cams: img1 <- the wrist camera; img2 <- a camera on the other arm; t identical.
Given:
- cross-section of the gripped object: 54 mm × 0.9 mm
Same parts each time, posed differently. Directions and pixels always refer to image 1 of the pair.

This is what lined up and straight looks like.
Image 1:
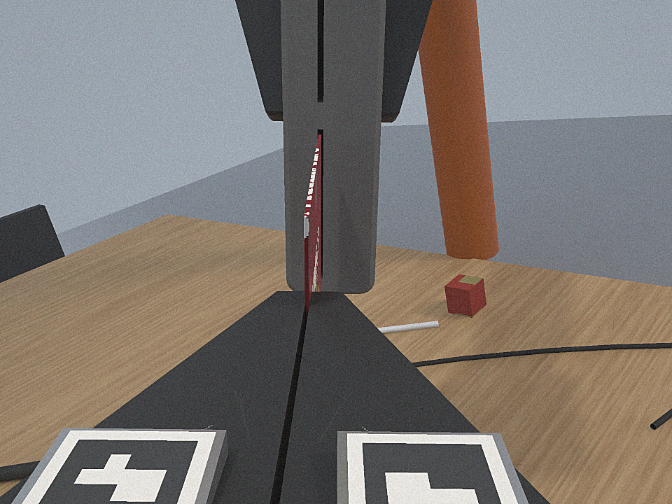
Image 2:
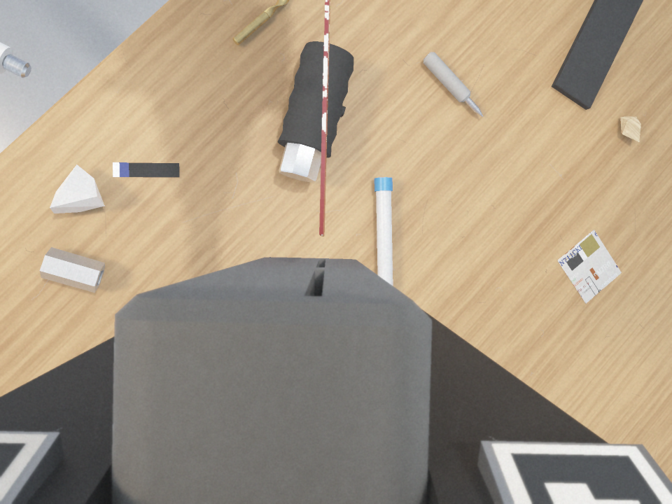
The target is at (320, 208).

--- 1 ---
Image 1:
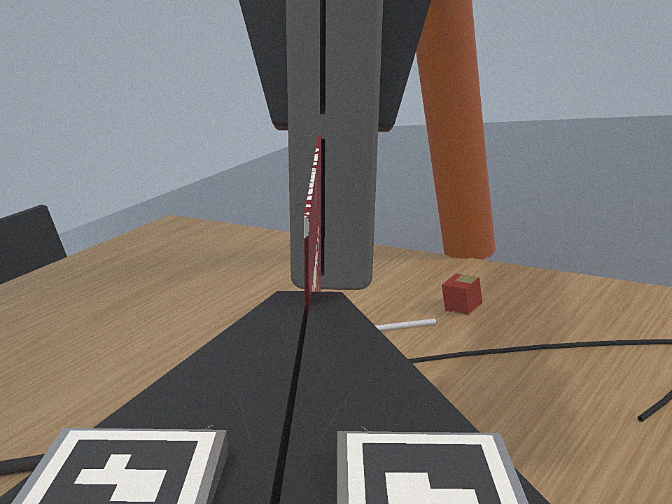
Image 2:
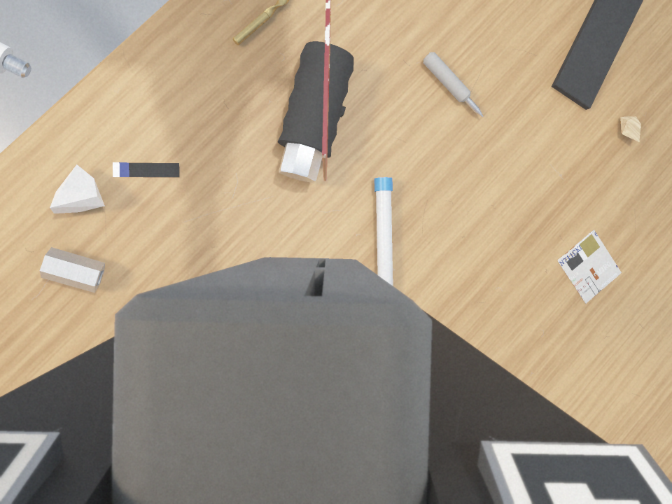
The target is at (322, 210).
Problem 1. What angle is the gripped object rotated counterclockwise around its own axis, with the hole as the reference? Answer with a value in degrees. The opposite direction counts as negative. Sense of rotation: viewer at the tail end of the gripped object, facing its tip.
0
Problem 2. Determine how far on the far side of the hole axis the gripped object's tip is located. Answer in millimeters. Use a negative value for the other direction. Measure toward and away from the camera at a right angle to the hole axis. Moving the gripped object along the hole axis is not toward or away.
-6.1
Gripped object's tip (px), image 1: (319, 214)

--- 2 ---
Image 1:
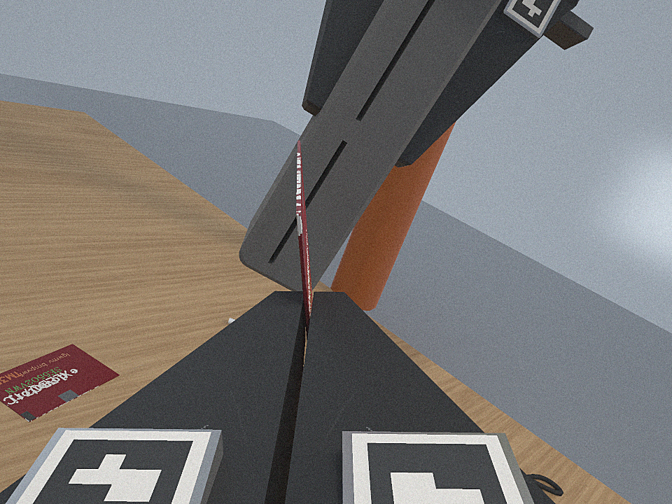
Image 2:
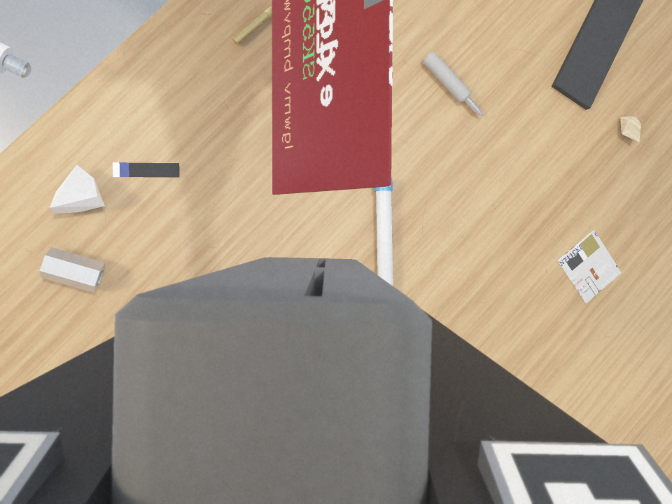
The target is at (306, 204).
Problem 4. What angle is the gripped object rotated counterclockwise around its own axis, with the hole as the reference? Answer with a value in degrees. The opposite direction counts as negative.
35
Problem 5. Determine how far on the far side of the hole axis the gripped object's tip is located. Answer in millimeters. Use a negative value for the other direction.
-0.2
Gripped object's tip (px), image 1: (305, 219)

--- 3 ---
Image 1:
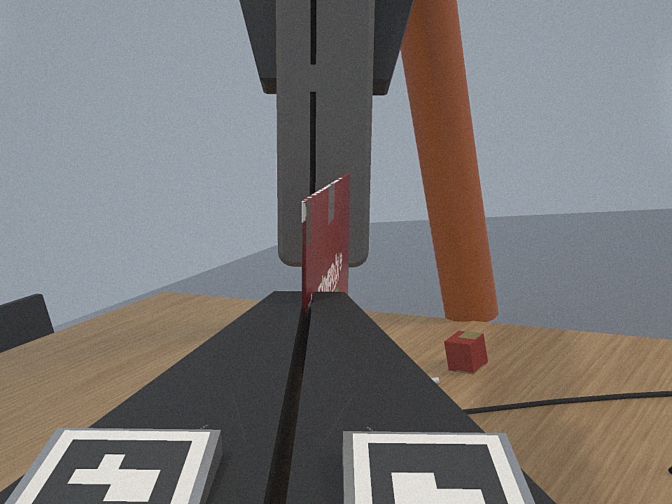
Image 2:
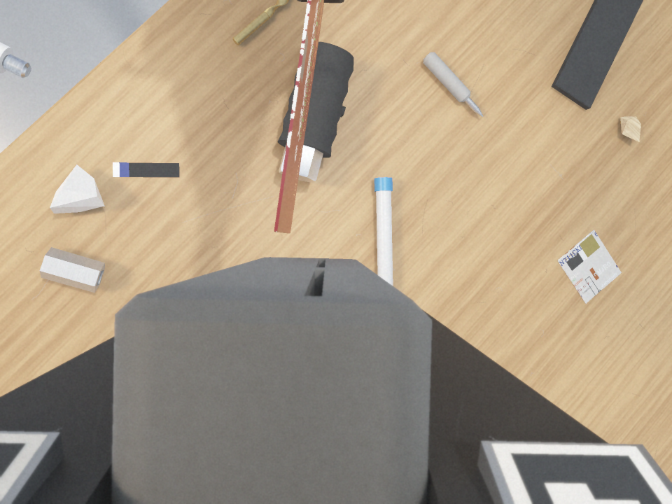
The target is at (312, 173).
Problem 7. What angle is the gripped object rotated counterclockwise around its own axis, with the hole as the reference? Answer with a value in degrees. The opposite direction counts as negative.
0
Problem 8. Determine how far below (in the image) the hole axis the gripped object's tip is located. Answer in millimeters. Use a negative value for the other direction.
26.5
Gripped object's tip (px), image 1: (347, 252)
